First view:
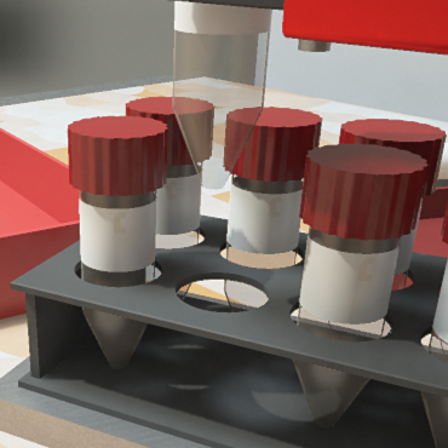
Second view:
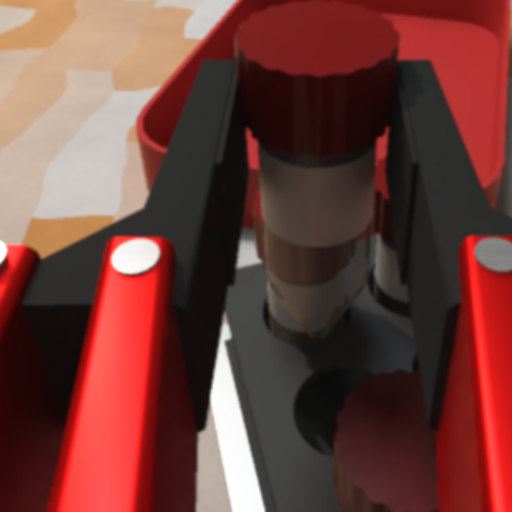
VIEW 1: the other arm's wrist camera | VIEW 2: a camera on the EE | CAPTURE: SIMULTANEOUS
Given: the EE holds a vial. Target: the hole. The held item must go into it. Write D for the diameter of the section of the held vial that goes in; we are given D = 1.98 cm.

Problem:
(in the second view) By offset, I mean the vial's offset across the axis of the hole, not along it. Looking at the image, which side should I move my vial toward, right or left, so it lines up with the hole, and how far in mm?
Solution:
Right, 6.1 mm

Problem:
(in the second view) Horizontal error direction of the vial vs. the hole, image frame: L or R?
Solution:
L
